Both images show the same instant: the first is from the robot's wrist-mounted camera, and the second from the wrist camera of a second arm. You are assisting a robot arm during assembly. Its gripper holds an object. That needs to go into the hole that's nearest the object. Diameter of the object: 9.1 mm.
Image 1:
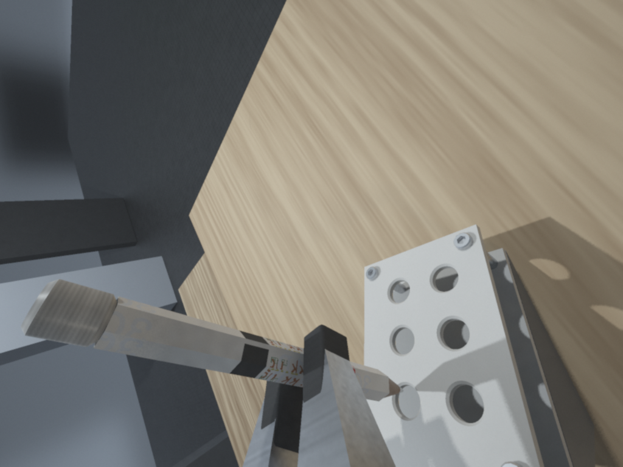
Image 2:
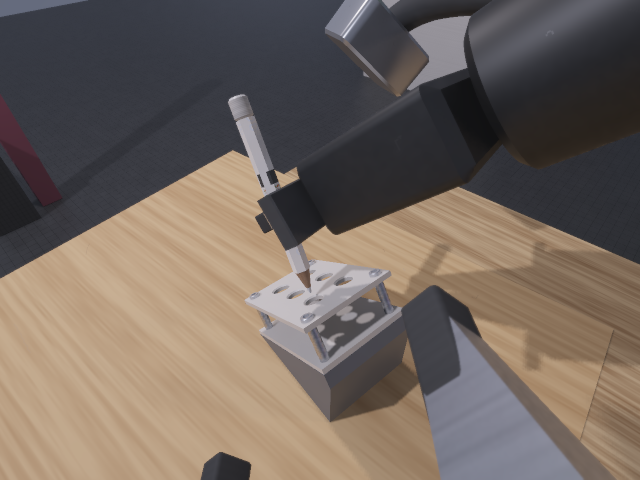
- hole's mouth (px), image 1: (405, 400)
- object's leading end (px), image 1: (402, 390)
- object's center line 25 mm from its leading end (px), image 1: (353, 379)
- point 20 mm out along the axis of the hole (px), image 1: (366, 391)
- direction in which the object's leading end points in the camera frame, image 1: [0.74, 0.42, 0.52]
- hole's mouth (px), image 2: (313, 299)
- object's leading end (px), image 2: (310, 292)
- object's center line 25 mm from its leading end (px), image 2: (293, 248)
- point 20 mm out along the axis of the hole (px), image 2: (298, 264)
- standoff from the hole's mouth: 3.0 mm
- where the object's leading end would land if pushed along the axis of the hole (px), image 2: (312, 297)
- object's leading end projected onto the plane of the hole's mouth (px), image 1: (407, 391)
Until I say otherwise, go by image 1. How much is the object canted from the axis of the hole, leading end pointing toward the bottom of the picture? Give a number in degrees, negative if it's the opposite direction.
-0.5
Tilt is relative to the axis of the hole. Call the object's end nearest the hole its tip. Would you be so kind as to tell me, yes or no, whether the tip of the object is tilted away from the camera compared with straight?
Yes
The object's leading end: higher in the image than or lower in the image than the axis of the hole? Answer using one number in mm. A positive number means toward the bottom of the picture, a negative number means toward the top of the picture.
-2.8
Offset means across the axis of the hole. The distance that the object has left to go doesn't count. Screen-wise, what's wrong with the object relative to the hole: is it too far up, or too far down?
It's too far up on the screen.
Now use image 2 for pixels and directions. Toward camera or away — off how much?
2.8 mm away from the camera.
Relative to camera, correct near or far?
Near
